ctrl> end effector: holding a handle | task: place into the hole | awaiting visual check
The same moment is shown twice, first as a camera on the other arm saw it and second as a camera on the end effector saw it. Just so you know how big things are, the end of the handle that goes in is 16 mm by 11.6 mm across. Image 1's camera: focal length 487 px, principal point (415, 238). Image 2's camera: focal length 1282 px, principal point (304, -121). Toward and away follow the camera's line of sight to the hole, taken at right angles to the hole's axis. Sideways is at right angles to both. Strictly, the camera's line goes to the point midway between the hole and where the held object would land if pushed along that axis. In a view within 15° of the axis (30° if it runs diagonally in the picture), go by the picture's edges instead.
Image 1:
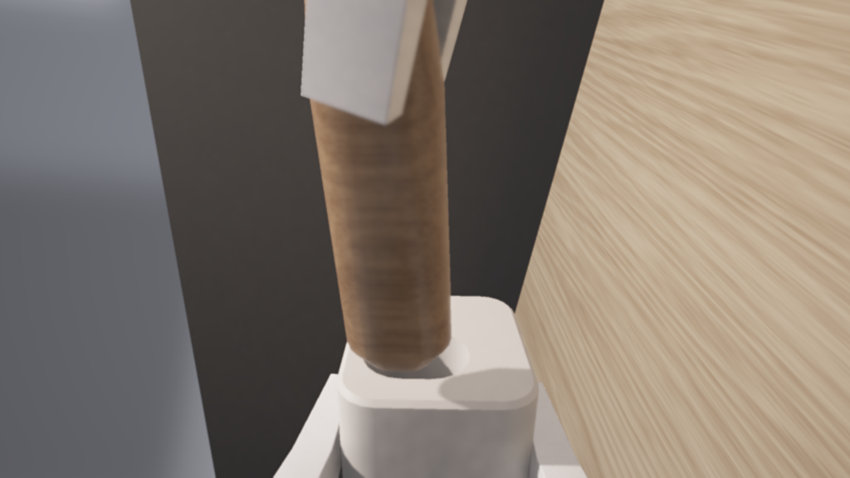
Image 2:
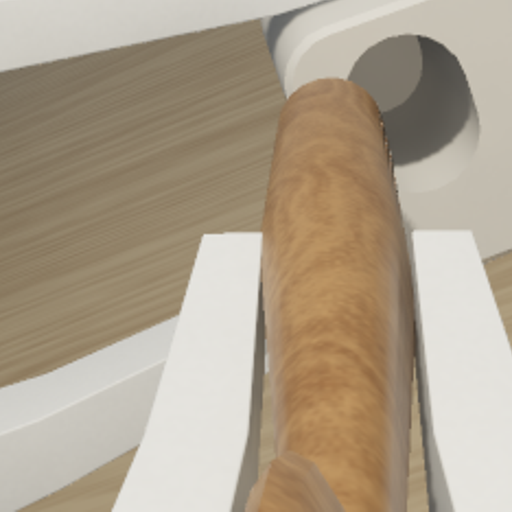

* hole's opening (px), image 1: (416, 353)
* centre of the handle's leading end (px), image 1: (401, 355)
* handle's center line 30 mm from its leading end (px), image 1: (384, 175)
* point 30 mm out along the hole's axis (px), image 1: (417, 193)
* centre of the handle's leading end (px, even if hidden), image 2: (335, 139)
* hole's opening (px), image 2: (412, 113)
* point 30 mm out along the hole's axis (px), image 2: (472, 198)
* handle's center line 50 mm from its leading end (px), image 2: (338, 319)
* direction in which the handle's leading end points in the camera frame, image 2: [0.02, -0.06, 1.00]
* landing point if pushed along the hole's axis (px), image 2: (328, 124)
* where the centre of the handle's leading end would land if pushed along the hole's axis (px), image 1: (401, 388)

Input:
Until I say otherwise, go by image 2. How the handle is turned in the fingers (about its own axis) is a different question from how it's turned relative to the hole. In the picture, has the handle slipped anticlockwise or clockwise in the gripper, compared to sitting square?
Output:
anticlockwise

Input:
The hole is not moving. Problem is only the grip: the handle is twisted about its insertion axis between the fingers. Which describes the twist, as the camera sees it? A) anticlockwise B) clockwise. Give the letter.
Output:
A

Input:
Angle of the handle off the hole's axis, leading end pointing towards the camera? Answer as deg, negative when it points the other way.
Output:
-5

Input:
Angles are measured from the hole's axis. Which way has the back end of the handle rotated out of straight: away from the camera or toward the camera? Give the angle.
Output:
Toward the camera, 5°

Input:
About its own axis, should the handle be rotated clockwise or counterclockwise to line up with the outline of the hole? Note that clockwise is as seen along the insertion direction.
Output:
counterclockwise

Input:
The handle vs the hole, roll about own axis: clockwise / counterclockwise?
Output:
clockwise

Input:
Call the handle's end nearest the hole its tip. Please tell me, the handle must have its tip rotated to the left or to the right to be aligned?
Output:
To the left.

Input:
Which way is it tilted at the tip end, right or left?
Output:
right

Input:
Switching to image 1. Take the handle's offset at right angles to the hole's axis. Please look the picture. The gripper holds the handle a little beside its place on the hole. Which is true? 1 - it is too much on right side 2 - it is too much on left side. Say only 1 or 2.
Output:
2
